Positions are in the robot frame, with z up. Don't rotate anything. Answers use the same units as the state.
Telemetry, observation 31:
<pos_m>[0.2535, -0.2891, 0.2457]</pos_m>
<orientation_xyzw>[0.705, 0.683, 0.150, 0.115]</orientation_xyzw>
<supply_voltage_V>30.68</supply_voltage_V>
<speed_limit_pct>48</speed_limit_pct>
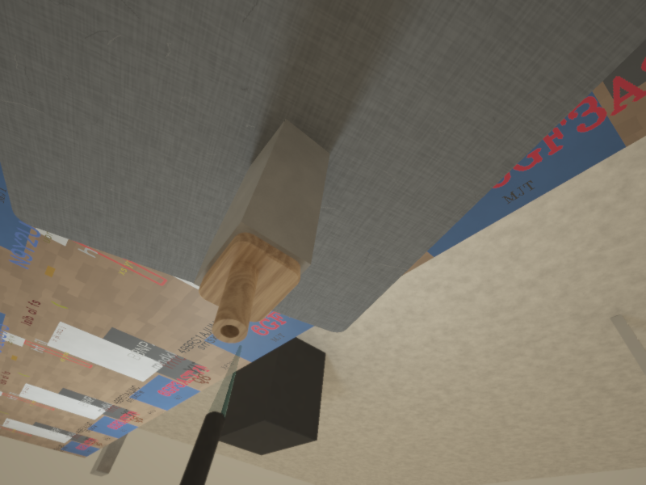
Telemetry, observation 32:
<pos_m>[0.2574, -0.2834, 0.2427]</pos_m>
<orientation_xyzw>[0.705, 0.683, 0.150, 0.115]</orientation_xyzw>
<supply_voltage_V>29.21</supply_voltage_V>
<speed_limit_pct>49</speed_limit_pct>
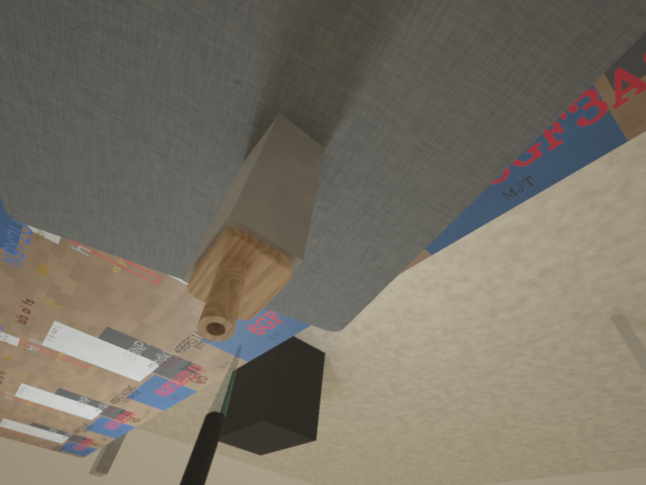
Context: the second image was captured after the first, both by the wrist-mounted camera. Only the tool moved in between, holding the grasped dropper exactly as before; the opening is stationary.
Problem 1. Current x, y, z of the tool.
[0.2574, -0.2834, 0.2427]

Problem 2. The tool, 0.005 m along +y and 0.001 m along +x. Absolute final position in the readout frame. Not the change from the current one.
[0.2584, -0.2784, 0.2427]

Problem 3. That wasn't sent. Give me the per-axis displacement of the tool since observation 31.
[0.0039, 0.0057, -0.0030]
